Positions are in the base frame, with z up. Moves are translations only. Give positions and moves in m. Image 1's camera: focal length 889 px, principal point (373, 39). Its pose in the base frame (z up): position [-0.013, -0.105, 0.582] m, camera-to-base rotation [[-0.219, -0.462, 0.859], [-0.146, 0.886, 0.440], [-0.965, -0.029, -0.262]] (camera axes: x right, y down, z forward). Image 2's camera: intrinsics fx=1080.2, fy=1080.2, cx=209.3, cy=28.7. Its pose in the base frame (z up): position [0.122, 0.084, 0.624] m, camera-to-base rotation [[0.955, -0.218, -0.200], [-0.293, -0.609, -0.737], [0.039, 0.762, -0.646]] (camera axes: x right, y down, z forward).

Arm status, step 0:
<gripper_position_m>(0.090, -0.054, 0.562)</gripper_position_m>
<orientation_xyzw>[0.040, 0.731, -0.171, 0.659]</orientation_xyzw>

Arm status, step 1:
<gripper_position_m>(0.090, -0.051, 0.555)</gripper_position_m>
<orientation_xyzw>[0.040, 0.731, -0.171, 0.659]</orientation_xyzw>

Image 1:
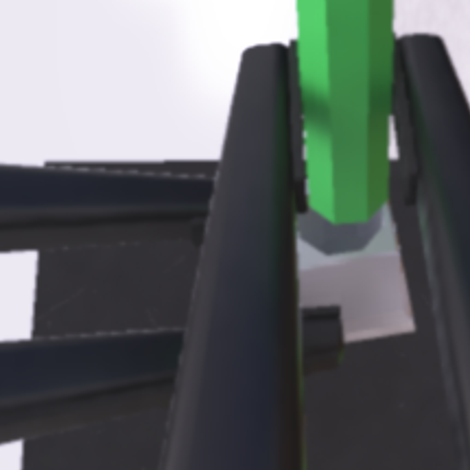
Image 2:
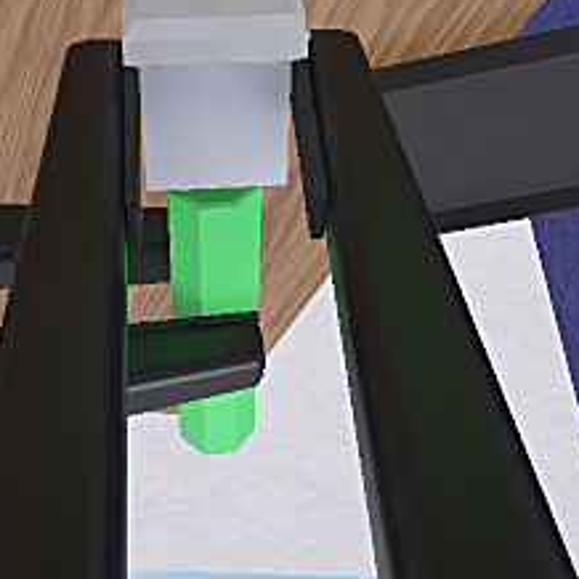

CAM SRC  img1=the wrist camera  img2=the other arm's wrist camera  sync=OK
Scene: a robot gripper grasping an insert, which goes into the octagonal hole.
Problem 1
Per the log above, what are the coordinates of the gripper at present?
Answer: (0.090, -0.051, 0.555)
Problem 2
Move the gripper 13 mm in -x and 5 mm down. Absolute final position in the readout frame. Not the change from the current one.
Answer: (0.077, -0.051, 0.550)
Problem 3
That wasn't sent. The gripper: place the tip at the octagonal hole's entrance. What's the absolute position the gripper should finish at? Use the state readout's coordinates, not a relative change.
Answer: (0.092, -0.045, 0.555)
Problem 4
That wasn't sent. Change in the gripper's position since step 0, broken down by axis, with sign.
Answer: (0.000, 0.003, -0.007)
